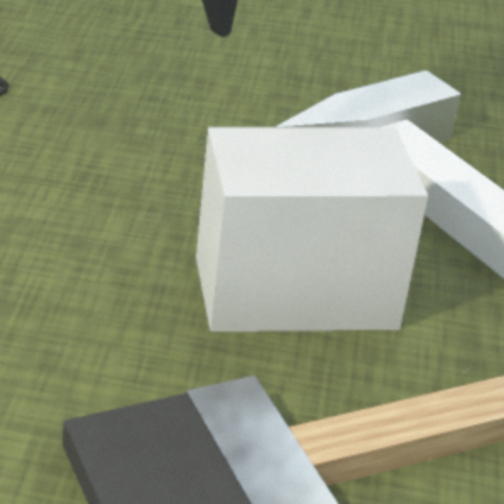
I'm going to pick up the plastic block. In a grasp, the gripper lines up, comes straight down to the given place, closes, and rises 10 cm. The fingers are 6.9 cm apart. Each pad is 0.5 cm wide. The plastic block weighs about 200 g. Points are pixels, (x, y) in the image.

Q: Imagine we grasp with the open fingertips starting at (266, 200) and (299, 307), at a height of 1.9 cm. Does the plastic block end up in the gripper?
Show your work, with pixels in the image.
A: Way in: clear.
The fingers overlap it by 4.4 cm from their tips.
Width at the pads: 4.6 cm
Once gripped, the pads press on it head-on.
Weight: about 200 g
Center of mass: (304, 228), 0.7 cm horizontally from the middle of where it's gripped
The pads can hold that.
Answer: Yes
